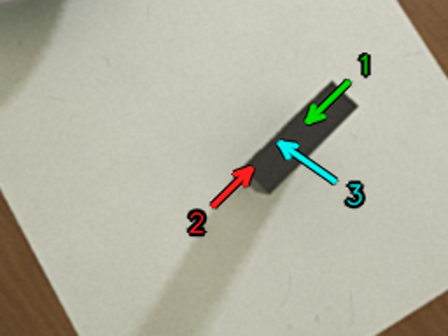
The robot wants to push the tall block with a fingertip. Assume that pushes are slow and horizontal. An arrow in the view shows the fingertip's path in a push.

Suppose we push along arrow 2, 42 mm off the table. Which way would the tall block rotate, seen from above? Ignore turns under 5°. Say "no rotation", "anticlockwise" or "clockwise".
no rotation
